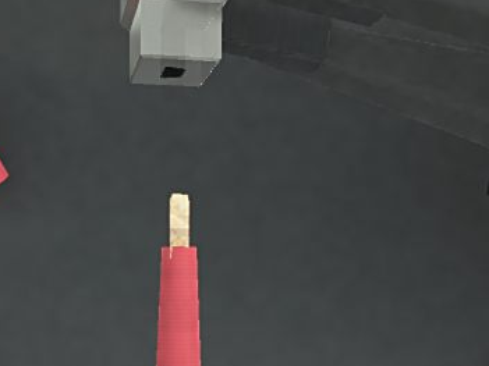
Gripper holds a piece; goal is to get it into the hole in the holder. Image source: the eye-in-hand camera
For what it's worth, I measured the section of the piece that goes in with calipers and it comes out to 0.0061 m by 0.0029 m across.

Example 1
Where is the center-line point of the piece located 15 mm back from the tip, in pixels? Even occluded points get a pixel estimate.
(178, 293)
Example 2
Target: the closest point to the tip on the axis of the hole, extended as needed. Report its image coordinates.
(172, 203)
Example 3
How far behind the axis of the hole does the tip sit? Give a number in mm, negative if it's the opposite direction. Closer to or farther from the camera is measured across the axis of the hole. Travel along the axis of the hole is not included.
-11.2
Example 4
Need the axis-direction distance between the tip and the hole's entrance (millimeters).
21.7 mm
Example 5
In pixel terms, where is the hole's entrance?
(172, 73)
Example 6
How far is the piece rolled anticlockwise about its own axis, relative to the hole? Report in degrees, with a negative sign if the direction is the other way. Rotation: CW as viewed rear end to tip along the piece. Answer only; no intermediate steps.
10
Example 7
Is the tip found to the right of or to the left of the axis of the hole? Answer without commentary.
Right
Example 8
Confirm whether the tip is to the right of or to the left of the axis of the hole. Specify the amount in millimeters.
Right, 1.2 mm
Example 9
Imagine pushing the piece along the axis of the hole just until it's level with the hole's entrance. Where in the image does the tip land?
(180, 52)
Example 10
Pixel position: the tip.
(179, 196)
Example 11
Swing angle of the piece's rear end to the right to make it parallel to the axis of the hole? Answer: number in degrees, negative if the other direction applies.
0
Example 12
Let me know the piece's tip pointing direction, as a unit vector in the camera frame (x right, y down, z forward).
[0.01, -1.00, -0.06]
